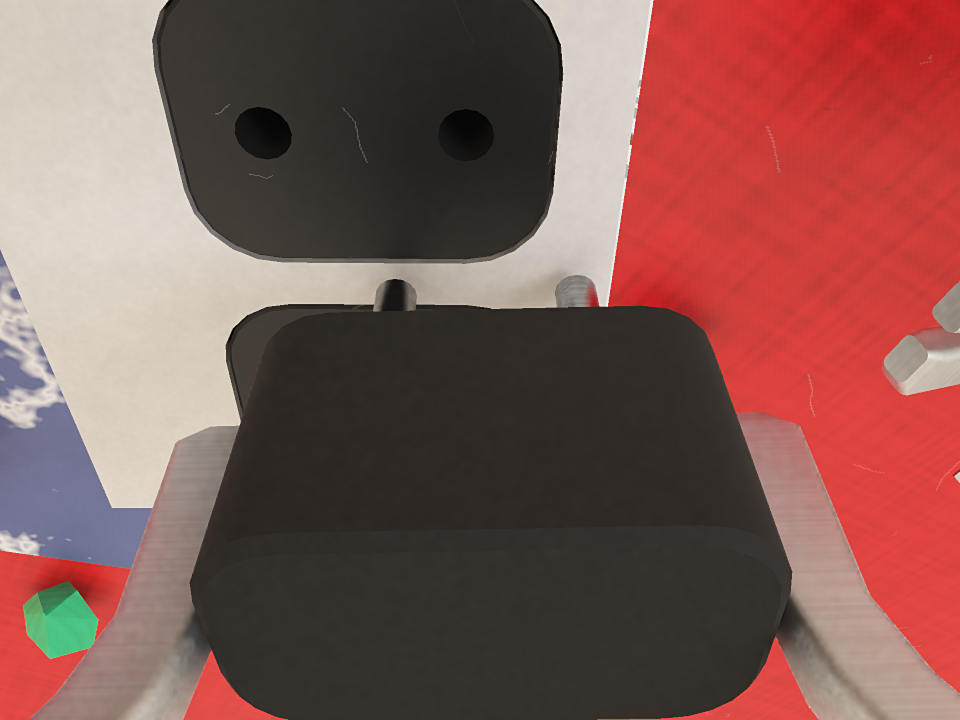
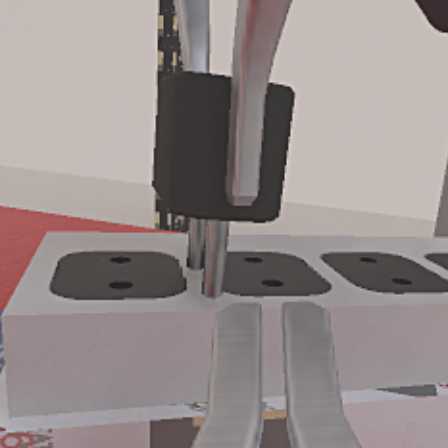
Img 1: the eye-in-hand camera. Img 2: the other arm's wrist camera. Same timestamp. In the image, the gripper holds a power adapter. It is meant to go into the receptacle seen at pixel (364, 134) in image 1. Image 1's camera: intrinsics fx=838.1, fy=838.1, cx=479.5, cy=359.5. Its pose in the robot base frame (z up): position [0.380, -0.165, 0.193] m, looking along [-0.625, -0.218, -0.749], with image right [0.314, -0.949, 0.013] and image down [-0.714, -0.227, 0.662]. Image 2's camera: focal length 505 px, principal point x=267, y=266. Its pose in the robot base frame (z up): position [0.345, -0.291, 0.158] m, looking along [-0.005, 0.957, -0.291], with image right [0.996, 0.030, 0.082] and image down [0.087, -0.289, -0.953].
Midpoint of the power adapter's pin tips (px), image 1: x=485, y=291
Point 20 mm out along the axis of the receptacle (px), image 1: x=341, y=255
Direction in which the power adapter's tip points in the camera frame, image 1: [0.00, -0.63, 0.78]
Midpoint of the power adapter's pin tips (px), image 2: x=202, y=281
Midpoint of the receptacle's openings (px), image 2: x=262, y=270
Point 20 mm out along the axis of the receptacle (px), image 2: x=268, y=192
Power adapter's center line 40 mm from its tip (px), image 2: x=219, y=94
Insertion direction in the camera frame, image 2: [-0.08, 0.95, 0.29]
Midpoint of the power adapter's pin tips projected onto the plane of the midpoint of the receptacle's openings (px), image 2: x=202, y=287
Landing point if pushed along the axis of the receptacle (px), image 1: x=485, y=283
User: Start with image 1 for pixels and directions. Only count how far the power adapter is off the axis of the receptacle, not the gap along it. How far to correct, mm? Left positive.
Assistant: 13 mm
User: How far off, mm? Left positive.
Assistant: -13 mm
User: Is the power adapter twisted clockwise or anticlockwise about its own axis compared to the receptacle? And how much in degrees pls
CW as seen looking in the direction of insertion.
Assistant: Anticlockwise, 2 degrees
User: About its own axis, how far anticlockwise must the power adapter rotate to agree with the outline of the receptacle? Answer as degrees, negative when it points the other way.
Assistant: -2
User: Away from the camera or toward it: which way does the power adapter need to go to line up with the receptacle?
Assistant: toward
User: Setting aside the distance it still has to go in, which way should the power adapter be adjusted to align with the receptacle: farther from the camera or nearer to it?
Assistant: Nearer
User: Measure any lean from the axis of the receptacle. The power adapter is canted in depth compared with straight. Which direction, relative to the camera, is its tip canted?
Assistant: Away from the camera
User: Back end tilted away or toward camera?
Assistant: toward
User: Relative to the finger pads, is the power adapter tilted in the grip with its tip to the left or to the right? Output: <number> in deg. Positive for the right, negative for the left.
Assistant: 1
